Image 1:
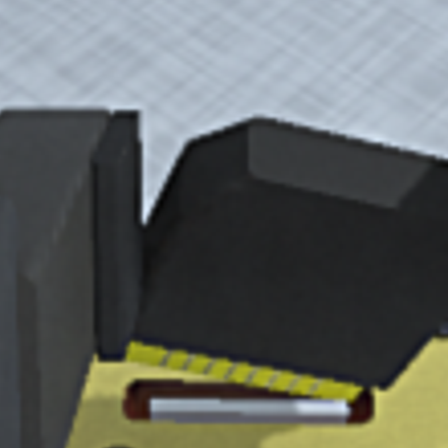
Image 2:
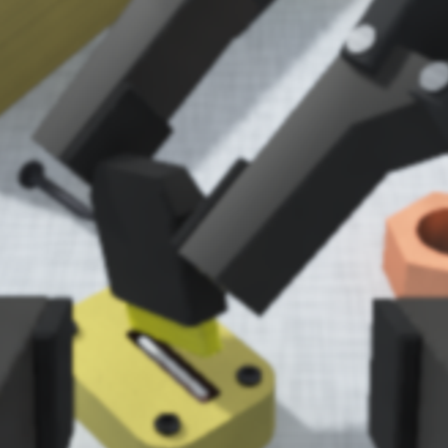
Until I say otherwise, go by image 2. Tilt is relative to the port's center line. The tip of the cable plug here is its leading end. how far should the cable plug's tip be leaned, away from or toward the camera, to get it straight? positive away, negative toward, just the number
+18.6°
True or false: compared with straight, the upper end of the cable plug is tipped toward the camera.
False
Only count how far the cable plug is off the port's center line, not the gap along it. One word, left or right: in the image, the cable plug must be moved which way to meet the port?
left
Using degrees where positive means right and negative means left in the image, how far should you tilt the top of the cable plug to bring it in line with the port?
6.7°
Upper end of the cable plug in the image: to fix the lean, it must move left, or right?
right
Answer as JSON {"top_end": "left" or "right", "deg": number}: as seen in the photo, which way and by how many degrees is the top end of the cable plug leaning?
{"top_end": "left", "deg": 6.7}
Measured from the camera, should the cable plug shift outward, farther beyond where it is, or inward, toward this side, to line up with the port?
Outward
